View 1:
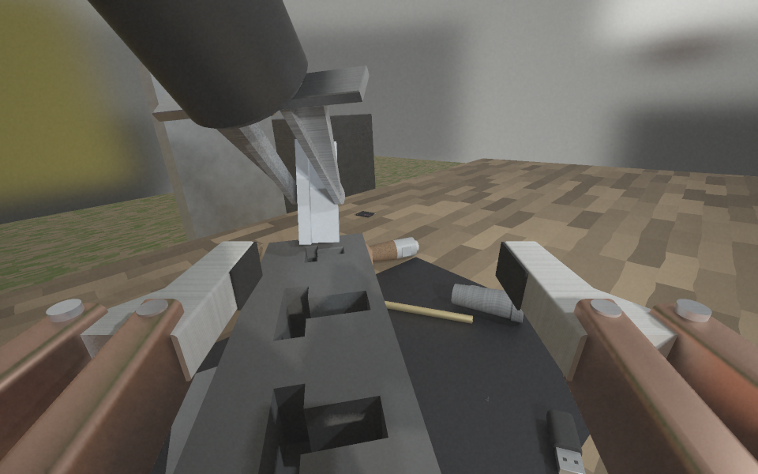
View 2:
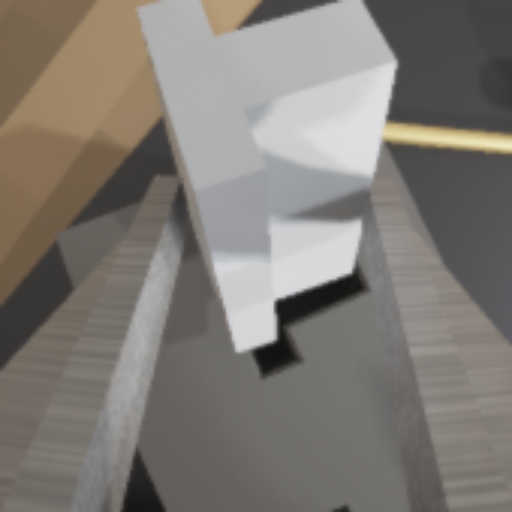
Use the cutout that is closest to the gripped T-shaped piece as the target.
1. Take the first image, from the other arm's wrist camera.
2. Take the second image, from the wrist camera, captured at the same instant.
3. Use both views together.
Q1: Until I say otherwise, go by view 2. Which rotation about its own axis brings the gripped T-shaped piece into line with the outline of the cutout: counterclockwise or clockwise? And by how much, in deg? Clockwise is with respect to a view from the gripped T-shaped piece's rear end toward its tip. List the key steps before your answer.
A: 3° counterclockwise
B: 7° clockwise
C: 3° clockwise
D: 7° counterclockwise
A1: Across its tip, its midline runs from x=215, y=291 to x=341, y=249
Matched to the cutout, that would run from x=216, y=295 to x=339, y=245
So it's rolled about 3° clockwise
Answer: A

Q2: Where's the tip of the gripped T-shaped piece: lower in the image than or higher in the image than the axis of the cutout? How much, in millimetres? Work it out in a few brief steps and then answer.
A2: Tip at x=279, y=270, cutout at x=295, y=291
Gap along the axis ≈ 6.6 mm
Pushed straight in, it lands at x=278, y=273
Its miss has a component of 17.8 px up in the image
Scale that way ≈ 4.5 px/mm
Offset = 17.8 / 4.5 = 4.0 mm
Answer: 4.0 mm higher

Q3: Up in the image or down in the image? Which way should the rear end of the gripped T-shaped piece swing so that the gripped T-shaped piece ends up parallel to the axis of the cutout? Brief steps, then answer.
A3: Tip at x=279, y=270
50 mm back along its center line: x=275, y=153
If it were straight, that would be at x=286, y=239
The difference has a component of 88.7 px up in the image
At about 6.76 px/mm, that's 88.7 / 6.76 = 13.1 mm
Its rear end leans asin(13.1 / 50) = 15° that way, so its tip points down in the image
Answer: down

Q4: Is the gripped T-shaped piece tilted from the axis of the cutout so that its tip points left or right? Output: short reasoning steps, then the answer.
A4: Tip at x=279, y=270
50 mm back along its center line: x=275, y=153
If it were straight, that would be at x=286, y=239
The difference has a component of 11.3 px left
At about 6.97 px/mm, that's 11.3 / 6.97 = 1.6 mm
Its rear end leans asin(1.6 / 50) = 2° that way, so its tip points right
Answer: right

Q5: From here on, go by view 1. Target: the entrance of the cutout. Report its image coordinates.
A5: x=324, y=252

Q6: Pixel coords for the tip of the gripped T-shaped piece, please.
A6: x=320, y=241

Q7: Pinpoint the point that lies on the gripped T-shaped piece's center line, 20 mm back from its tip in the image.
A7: x=319, y=215

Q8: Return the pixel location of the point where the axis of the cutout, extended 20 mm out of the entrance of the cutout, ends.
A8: x=321, y=227

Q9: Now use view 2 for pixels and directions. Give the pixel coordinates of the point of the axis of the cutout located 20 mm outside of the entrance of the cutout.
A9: x=300, y=285

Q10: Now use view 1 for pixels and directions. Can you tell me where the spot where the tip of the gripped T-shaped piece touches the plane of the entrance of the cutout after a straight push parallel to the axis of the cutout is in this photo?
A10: x=321, y=249

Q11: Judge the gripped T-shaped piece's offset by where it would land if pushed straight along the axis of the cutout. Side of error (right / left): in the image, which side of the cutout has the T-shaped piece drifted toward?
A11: Left
